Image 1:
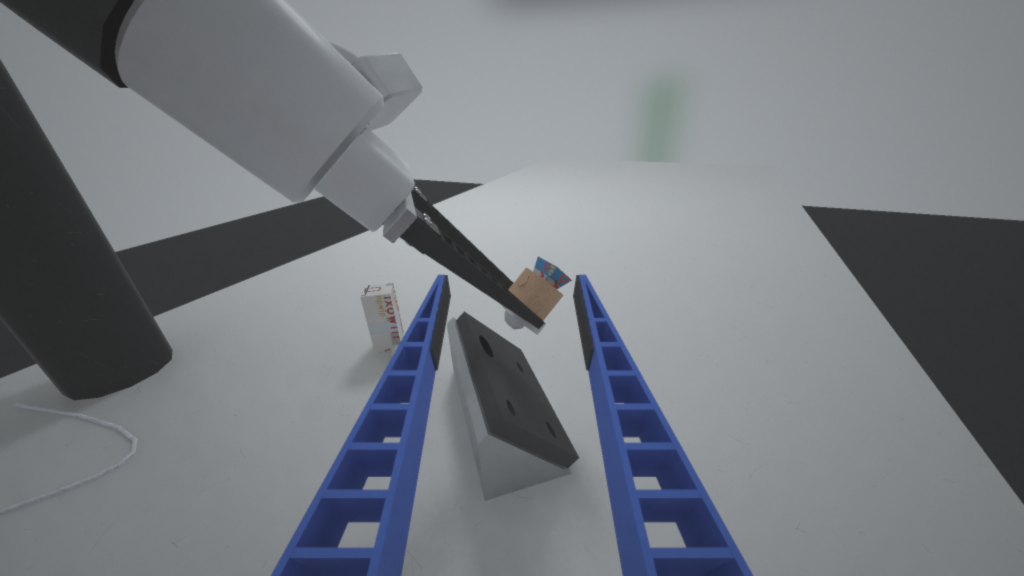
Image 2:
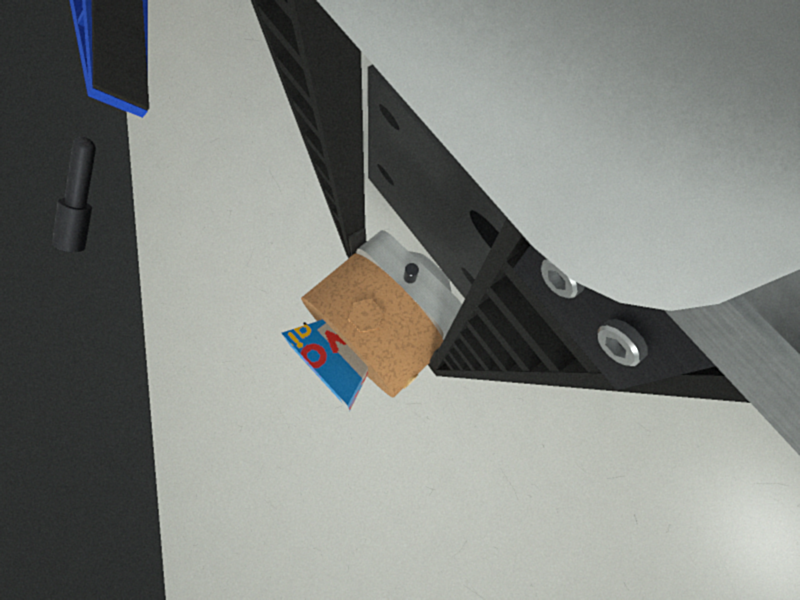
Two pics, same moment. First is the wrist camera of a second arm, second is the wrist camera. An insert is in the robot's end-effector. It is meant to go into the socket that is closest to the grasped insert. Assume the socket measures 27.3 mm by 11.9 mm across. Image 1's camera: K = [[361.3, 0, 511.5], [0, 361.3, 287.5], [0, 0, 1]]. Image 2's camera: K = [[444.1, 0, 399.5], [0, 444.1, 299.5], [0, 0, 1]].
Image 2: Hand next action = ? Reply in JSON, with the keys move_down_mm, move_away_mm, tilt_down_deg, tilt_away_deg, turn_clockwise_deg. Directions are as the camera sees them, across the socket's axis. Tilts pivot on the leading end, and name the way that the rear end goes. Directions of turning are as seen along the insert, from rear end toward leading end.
{"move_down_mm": 3.1, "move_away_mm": -0.7, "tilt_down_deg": -8, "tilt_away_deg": 2, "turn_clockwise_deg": 0}

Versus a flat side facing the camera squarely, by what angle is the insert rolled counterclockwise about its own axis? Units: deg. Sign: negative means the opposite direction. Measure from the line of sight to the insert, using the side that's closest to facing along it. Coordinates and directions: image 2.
12

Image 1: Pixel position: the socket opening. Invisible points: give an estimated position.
(486, 346)

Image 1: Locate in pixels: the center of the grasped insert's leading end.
(509, 324)

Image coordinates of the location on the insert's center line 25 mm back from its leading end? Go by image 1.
(530, 297)

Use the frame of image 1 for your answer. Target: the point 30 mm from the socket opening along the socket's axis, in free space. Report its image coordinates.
(513, 317)

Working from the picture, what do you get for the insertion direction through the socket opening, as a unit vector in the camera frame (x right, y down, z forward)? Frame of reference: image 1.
[-0.67, 0.73, 0.14]

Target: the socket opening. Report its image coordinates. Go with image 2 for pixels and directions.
(493, 239)

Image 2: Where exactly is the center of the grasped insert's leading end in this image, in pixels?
(434, 268)

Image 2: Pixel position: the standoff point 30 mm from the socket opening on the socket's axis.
(426, 284)

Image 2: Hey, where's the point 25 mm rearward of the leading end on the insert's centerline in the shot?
(381, 315)

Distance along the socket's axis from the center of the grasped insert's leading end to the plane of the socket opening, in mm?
24.3 mm

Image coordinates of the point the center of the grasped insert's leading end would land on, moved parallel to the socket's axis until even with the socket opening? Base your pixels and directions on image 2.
(488, 232)

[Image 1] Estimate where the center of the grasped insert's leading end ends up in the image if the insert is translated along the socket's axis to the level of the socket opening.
(487, 348)
